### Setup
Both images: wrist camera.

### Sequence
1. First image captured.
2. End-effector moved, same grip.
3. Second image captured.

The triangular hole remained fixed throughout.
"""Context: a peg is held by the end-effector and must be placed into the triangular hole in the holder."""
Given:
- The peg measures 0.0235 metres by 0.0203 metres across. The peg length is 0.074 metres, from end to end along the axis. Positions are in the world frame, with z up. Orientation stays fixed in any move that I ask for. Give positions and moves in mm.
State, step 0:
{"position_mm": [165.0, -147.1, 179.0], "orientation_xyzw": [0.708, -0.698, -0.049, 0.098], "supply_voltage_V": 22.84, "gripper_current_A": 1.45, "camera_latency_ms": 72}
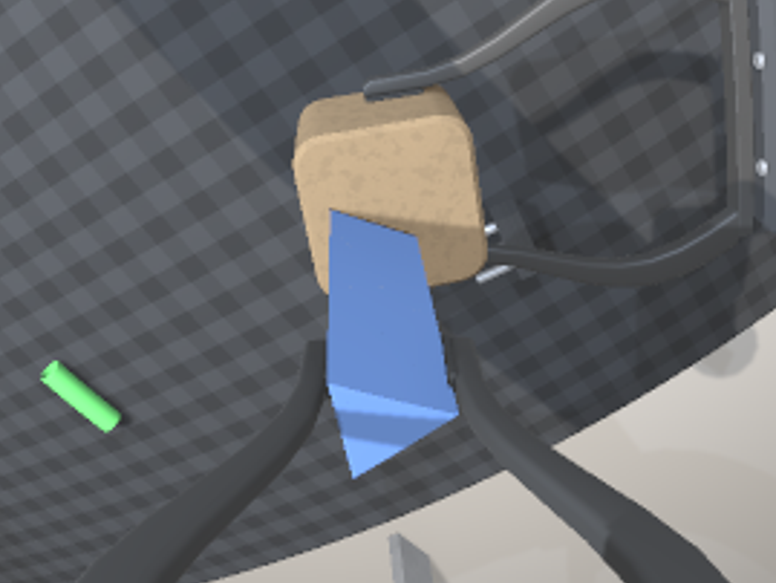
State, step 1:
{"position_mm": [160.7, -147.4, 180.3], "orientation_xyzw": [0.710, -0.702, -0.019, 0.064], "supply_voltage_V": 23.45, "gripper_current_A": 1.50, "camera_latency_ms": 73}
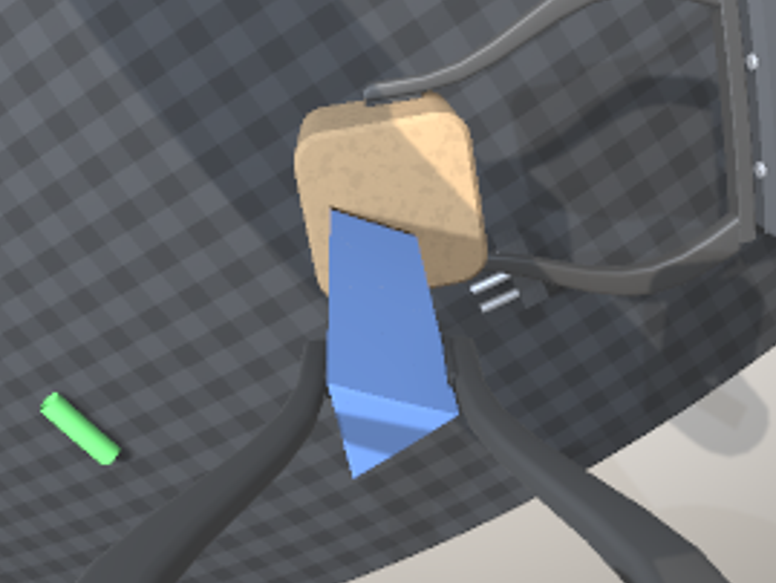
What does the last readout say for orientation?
[0.710, -0.702, -0.019, 0.064]
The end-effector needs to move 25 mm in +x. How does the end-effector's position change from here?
[25.0, 0.0, 0.0]
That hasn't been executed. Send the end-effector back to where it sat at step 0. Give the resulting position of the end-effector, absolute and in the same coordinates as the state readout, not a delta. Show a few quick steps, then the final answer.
Now at [160.7, -147.4, 180.3]
Move by [4.3, 0.3, -1.3]
x: 160.7 + 4.3 = 165.0
y: -147.4 + 0.3 = -147.1
z: 180.3 - 1.3 = 179.0
=> [165.0, -147.1, 179.0]
